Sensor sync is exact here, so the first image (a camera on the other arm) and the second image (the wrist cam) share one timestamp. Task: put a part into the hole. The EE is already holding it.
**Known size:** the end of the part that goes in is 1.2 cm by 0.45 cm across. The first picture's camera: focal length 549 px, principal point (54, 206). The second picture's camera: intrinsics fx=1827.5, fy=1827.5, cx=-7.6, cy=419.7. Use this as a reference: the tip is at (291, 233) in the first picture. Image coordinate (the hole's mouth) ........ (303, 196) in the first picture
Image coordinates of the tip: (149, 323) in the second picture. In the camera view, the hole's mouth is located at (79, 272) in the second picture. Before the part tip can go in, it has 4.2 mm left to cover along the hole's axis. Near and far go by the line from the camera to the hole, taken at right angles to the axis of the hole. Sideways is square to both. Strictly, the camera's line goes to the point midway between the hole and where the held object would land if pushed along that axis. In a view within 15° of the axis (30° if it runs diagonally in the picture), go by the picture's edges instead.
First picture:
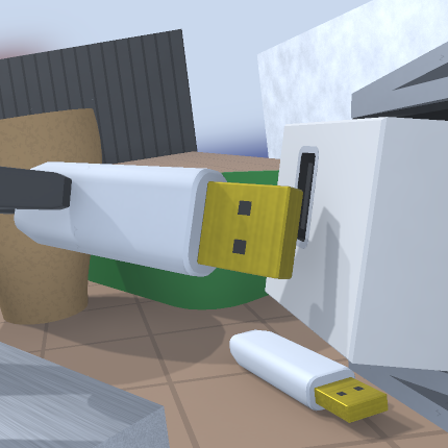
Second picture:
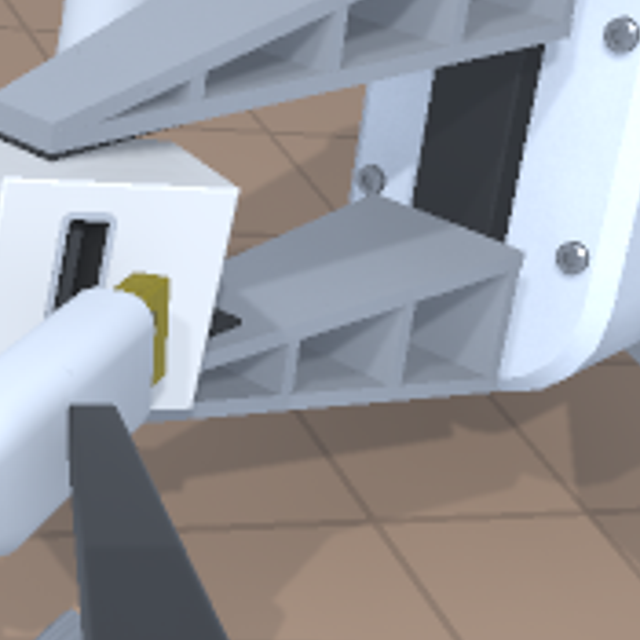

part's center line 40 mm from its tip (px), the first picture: (74, 206)
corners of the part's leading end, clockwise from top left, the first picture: (289, 186), (304, 190), (292, 279), (277, 279)
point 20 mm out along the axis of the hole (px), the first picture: (163, 186)
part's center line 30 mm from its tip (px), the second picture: (46, 415)
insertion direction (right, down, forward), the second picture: [-0.34, -0.42, 0.84]
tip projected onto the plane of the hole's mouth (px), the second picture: (134, 310)
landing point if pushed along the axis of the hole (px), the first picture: (323, 236)
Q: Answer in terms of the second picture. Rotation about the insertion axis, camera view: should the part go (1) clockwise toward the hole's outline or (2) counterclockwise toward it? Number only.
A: 1
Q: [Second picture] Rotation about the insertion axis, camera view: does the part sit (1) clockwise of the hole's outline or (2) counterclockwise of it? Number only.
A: 2
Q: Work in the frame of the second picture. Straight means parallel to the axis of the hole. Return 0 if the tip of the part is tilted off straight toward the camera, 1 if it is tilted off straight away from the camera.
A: 1
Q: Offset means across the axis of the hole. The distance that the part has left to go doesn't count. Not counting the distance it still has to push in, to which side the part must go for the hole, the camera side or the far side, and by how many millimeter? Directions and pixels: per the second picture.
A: To the camera side, 8.9 mm.
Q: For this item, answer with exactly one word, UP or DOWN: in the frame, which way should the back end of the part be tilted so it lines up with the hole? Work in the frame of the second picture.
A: UP
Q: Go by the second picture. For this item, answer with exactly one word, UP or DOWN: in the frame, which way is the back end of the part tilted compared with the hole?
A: DOWN
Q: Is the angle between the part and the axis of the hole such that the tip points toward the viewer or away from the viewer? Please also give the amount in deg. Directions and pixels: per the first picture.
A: toward, 44.7°
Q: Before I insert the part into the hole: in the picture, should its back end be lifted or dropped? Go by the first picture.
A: Dropped
